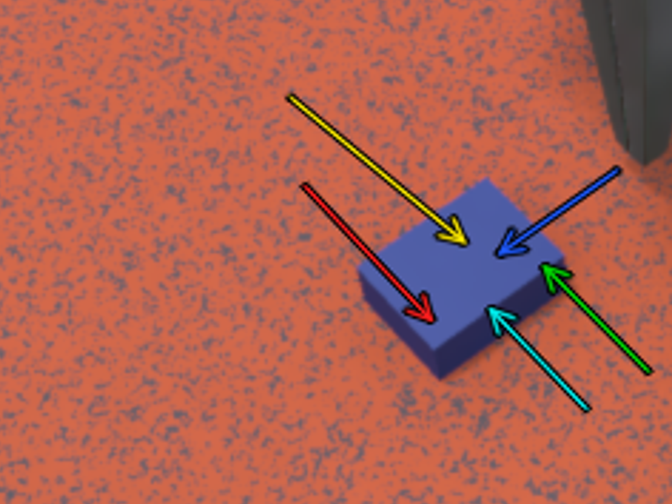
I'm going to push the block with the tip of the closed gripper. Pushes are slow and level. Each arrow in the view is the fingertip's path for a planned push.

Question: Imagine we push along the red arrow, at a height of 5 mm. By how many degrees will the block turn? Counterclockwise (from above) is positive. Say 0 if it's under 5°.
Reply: 45
